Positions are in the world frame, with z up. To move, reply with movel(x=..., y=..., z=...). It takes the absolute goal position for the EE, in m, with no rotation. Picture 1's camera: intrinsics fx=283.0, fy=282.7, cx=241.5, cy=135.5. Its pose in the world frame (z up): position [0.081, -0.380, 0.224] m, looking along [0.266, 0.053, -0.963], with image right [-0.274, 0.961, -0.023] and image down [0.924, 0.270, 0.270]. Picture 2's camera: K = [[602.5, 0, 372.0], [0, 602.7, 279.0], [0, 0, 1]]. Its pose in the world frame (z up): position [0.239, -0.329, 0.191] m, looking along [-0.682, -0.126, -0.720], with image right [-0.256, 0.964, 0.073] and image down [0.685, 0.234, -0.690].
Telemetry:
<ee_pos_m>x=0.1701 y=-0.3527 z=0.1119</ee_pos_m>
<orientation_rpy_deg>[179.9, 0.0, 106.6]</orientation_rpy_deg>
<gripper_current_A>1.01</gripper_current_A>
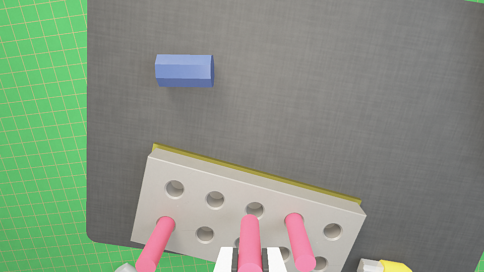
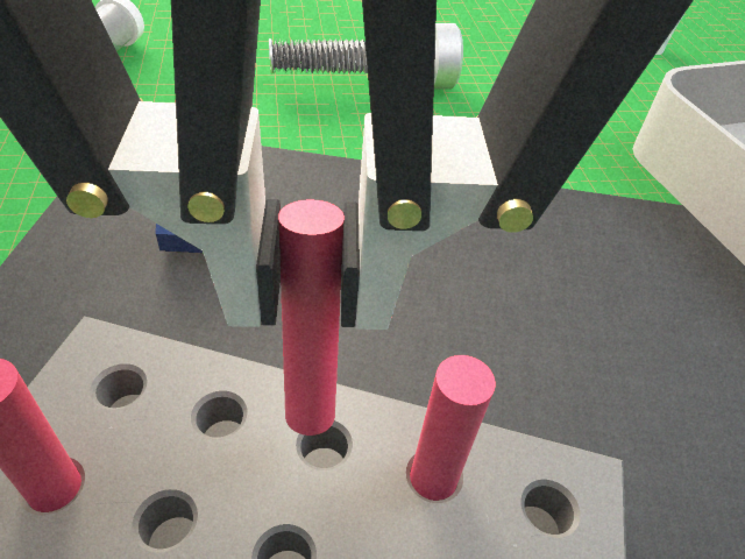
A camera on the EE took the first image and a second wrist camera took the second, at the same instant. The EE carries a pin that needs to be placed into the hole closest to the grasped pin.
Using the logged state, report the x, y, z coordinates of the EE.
x=0.1701 y=-0.3527 z=0.1119

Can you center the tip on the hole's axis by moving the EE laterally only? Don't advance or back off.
movel(x=0.1690, y=-0.3496, z=0.1119)

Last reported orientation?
[179.9, 0.0, 106.6]
